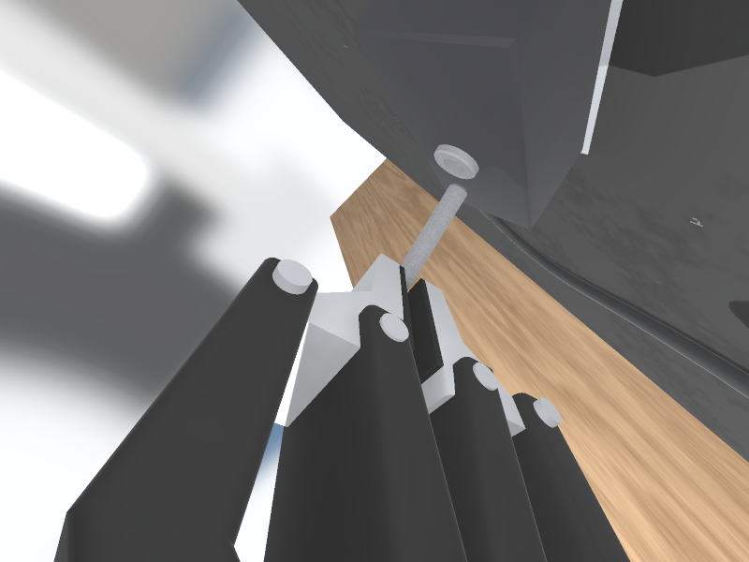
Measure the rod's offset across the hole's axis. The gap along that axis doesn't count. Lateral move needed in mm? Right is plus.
-3.8 mm
